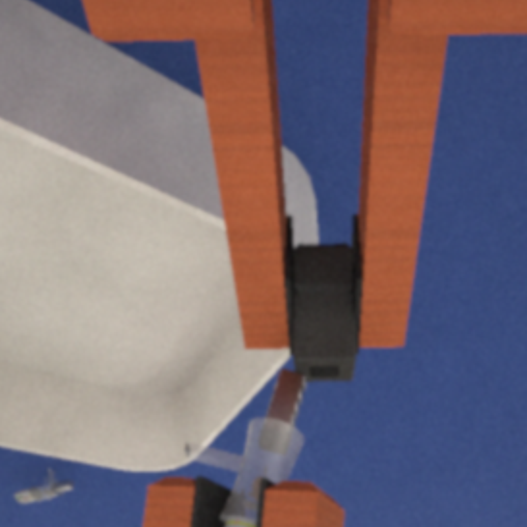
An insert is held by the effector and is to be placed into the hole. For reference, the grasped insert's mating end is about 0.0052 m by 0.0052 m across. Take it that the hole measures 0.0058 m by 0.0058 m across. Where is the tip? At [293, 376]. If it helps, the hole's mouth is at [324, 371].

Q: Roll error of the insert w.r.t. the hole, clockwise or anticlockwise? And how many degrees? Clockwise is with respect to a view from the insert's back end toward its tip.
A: Unclear from this view: probably between 8.0° clockwise and 25.0° anticlockwise. I'd look again from closer, or from another side.
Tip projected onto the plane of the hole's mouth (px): [293, 372]
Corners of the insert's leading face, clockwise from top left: [281, 367], [305, 374], [305, 385], [281, 379]
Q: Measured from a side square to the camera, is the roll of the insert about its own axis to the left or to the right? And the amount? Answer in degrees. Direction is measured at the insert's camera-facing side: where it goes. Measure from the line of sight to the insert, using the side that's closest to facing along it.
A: Can't tell exactly from this view: probably between 30.0° left and 3.0° right. A closer look or another angle would help.
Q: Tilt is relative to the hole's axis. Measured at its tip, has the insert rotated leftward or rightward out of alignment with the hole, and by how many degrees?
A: Rightward, 15.3°
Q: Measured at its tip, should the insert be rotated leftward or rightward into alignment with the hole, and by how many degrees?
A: Leftward, 15.3°
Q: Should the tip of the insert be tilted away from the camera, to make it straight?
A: No
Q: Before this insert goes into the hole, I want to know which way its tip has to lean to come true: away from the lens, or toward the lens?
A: Toward the lens
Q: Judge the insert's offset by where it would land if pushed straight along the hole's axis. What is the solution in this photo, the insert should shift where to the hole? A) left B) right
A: B
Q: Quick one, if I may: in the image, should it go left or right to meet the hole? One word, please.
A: right
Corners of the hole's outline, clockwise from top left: [309, 366], [340, 365], [339, 376], [309, 377]
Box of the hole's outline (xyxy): [309, 365, 340, 377]
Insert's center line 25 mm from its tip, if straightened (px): [294, 506]
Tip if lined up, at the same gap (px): [324, 376]
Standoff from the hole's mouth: 1 mm
